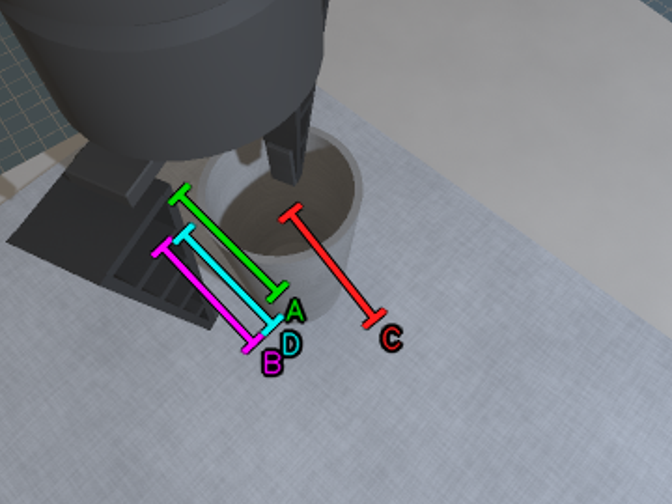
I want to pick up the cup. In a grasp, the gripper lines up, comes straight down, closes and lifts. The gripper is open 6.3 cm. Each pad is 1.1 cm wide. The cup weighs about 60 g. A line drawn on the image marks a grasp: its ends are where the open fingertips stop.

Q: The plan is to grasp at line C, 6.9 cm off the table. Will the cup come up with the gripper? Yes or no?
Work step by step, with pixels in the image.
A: Open fingertips: (290, 213) and (374, 318)
Way in: clear.
The fingers overlap it by 2.6 cm from their tips.
Width at the pads: 0.7 cm
Once gripped, the pads press on it about 5° from head-on.
Weight: about 60 g
Center of mass: (289, 242), 3.2 cm horizontally from the middle of where it's gripped
The pads can hold that.
Answer: Yes
